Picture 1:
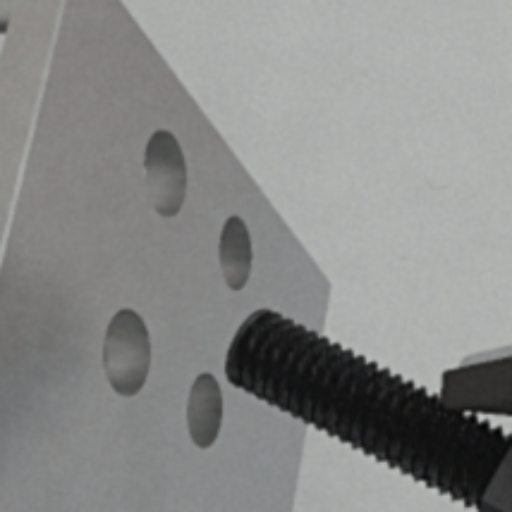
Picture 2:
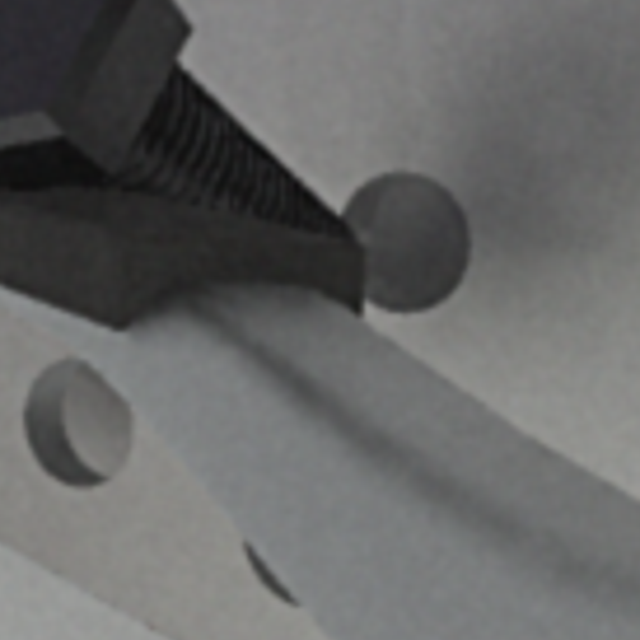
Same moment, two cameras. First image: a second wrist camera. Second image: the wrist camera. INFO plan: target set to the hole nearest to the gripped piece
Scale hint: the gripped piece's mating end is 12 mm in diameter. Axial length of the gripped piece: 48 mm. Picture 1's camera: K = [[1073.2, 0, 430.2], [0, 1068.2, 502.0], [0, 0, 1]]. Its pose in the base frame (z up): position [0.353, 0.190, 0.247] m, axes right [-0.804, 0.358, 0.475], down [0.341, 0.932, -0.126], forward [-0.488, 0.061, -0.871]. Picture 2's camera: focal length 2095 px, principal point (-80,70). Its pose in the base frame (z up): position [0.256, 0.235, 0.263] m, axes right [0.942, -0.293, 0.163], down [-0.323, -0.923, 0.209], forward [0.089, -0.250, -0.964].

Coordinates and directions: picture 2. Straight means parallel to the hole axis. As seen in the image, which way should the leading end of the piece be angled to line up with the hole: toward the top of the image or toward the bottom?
top
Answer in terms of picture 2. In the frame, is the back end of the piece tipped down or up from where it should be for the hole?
up
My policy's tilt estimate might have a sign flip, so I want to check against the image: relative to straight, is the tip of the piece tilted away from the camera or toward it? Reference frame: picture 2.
The tip is tilted away from the camera.
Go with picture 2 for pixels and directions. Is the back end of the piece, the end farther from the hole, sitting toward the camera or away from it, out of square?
Toward the camera
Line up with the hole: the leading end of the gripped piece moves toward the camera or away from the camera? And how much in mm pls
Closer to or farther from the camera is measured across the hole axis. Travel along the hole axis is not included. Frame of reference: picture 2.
toward, 1.8 mm
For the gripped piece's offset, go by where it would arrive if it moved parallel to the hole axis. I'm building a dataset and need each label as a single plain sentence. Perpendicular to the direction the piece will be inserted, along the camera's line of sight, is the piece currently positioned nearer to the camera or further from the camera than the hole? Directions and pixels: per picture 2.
It is positioned further from the camera.
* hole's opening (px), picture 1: (127,353)
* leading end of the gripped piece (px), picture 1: (248,345)
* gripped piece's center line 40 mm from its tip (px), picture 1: (504,477)
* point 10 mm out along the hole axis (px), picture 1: (192,356)
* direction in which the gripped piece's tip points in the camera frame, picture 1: [-0.86, -0.46, 0.21]
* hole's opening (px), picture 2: (402,242)
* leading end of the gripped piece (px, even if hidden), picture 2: (294,272)
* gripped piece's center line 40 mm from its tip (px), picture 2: (49,63)
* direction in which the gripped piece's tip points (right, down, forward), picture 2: [0.54, 0.42, 0.73]
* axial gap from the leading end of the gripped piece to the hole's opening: 17.6 mm
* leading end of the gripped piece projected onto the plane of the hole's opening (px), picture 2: (384,263)
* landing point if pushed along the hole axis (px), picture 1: (134,340)
